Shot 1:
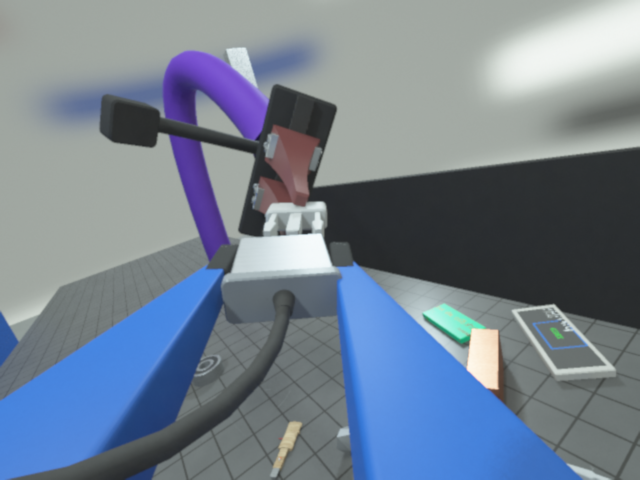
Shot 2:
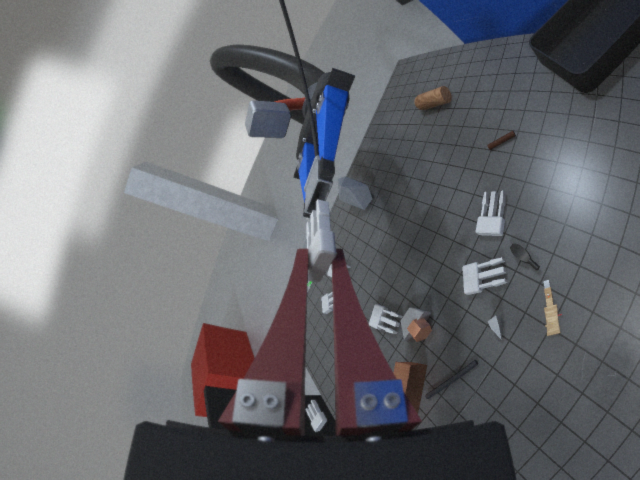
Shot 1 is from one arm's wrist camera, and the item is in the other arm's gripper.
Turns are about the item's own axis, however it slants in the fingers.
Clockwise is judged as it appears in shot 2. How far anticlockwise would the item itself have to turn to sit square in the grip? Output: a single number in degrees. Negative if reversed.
19
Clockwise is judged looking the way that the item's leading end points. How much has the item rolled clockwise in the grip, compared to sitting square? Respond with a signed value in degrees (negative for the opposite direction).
19
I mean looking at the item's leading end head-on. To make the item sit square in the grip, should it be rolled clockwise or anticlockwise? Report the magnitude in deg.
19° clockwise
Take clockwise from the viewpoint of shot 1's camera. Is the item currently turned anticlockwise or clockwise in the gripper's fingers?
Anticlockwise
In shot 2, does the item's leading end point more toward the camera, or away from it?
Away
